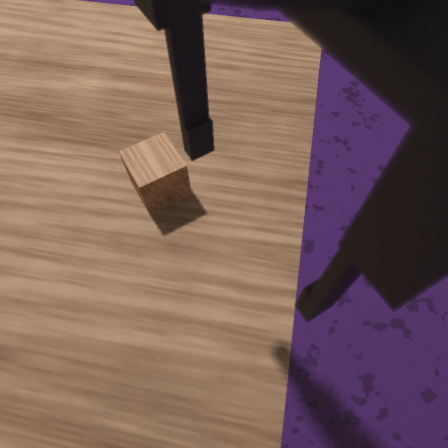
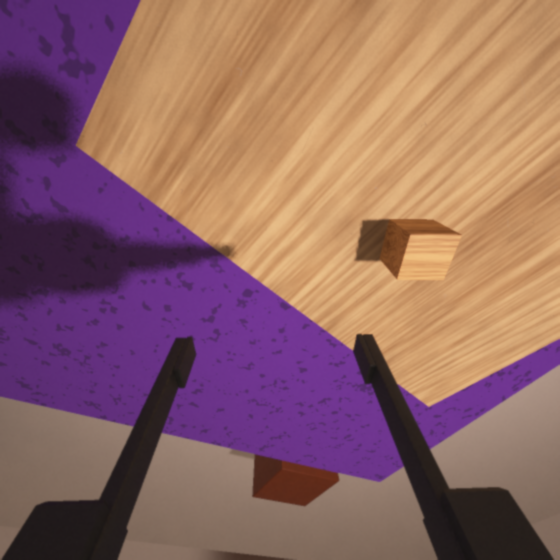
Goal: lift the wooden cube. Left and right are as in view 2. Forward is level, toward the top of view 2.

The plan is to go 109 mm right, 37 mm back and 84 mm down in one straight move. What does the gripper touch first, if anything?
Nothing
